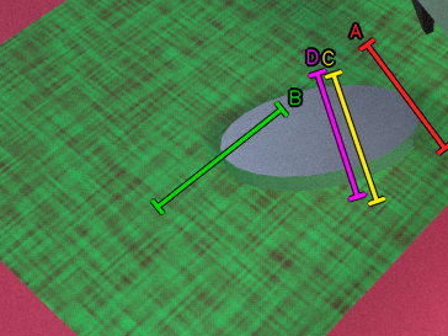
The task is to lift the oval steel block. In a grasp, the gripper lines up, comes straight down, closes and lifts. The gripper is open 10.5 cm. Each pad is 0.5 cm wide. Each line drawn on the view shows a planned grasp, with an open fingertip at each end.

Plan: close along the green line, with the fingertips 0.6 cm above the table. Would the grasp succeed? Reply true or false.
false
